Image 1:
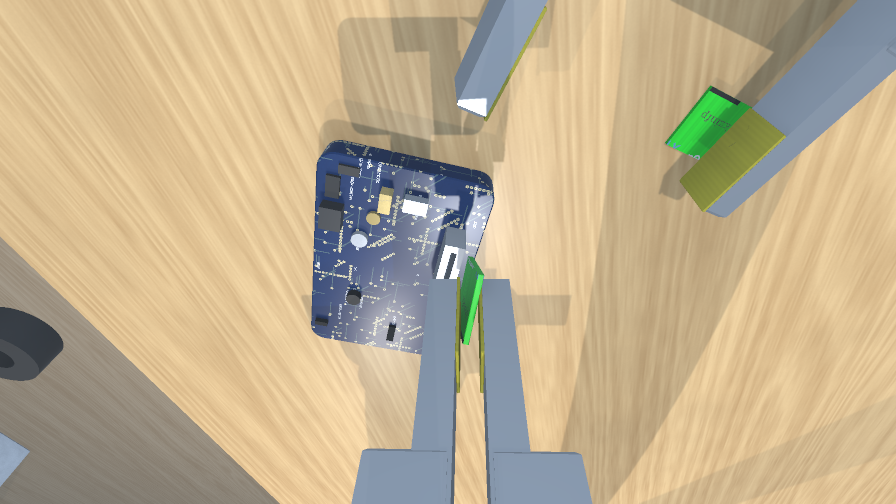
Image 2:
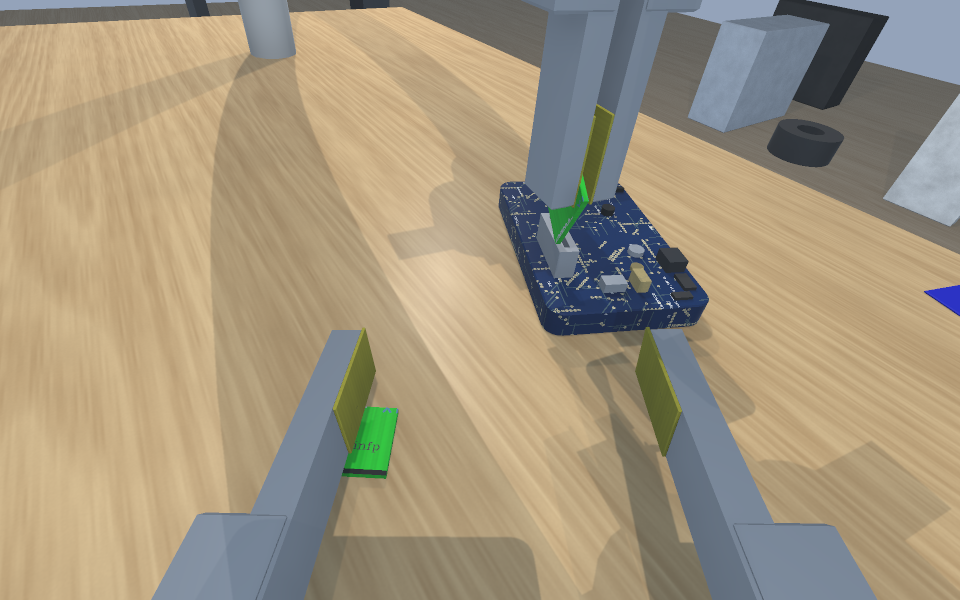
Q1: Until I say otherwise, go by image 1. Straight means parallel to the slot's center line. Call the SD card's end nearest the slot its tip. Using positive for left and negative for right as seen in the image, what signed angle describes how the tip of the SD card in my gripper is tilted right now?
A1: 4.6°
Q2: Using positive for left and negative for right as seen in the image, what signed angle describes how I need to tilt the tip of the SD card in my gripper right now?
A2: -4.6°
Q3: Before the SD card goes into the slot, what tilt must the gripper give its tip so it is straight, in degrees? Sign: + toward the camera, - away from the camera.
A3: +27.6°
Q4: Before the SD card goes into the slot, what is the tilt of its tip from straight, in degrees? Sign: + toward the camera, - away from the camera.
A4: -27.6°
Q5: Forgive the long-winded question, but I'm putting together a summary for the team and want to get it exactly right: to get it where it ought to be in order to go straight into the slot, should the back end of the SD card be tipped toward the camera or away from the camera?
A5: Away
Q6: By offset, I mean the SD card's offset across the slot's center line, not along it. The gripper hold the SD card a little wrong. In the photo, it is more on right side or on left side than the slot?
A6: Right side
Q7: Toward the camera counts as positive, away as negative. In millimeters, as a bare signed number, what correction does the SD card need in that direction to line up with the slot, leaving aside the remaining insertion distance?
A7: -3.5
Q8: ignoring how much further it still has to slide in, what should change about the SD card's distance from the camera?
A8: make it farther
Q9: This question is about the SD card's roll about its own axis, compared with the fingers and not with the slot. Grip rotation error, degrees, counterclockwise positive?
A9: -12.6°
